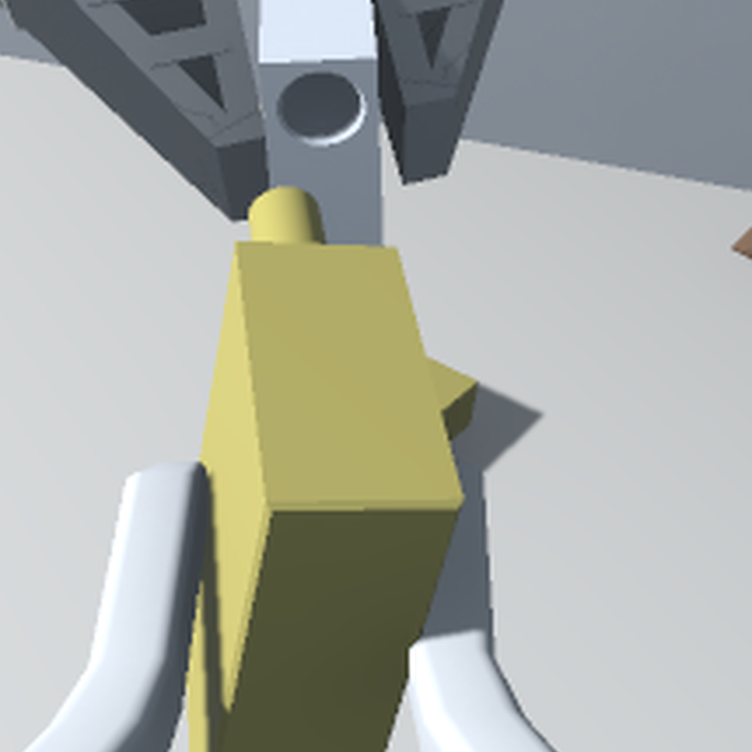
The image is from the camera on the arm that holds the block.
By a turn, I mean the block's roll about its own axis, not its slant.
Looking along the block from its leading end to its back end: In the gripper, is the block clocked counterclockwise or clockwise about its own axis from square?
counterclockwise

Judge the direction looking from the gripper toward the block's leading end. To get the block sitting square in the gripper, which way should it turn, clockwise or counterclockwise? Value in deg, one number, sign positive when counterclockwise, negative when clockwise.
12
